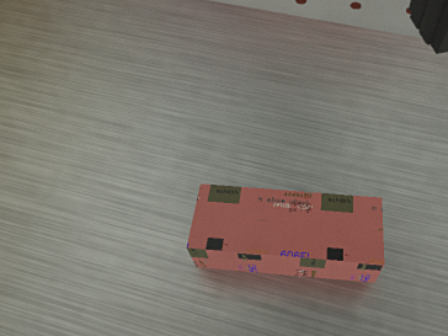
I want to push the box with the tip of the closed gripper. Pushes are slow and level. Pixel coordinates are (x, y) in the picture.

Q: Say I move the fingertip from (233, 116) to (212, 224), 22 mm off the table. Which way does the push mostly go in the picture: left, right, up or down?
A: down

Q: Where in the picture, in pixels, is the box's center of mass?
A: (287, 233)

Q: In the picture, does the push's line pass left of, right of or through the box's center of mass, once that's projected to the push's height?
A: Left of it

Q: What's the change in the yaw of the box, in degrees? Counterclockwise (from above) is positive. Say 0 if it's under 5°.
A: 31
